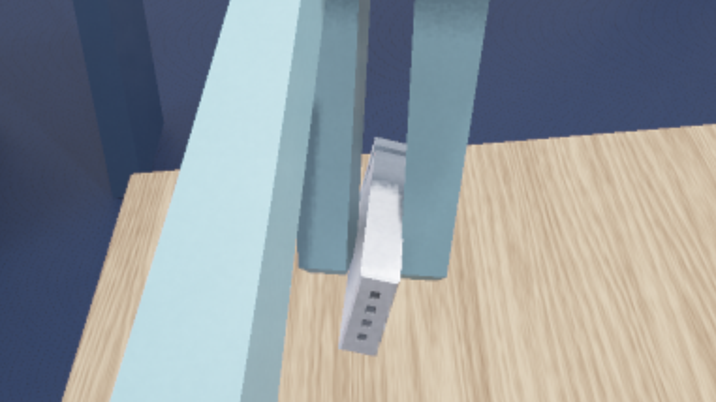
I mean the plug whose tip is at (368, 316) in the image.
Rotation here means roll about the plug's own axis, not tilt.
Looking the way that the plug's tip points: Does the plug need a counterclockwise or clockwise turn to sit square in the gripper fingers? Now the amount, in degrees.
clockwise, 13°
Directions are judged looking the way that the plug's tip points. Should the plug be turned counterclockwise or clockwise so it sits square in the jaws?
clockwise
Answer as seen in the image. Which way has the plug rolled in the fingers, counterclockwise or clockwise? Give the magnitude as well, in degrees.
clockwise, 13°
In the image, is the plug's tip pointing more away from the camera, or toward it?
toward
